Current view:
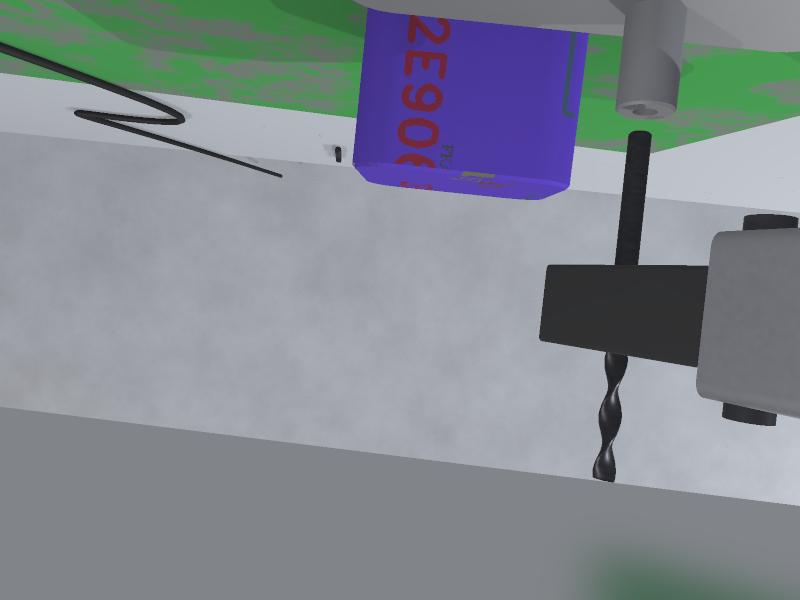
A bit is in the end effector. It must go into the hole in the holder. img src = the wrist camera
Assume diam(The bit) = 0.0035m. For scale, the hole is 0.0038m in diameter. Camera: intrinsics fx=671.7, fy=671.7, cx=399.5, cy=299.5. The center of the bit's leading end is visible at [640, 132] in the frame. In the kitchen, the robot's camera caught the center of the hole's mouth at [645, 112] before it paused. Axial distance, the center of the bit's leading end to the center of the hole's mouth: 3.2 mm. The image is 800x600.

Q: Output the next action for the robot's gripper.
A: It's lined up and straight, so push it straight in.
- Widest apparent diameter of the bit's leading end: 24 px
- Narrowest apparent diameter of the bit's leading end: 6 px
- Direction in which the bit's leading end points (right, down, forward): [0.11, -0.99, 0.01]
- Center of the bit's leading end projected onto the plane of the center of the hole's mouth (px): [642, 112]
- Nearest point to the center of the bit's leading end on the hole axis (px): [642, 132]
